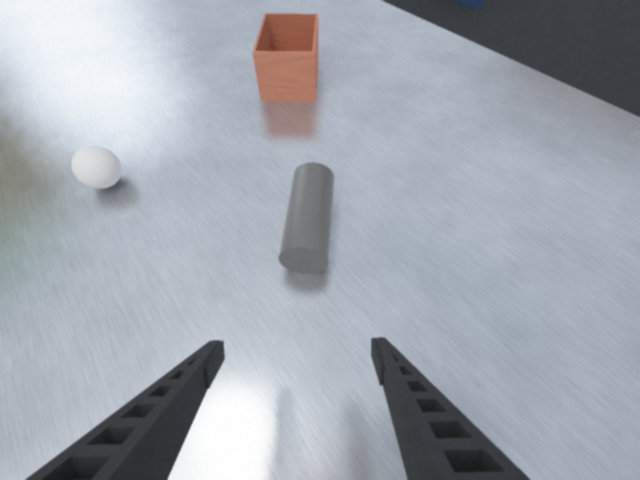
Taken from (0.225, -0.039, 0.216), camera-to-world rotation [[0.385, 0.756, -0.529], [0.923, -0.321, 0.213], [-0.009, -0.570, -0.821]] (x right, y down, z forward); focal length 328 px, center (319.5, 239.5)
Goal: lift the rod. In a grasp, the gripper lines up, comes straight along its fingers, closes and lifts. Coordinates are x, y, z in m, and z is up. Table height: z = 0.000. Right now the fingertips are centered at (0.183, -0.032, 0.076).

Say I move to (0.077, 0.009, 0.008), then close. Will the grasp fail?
No
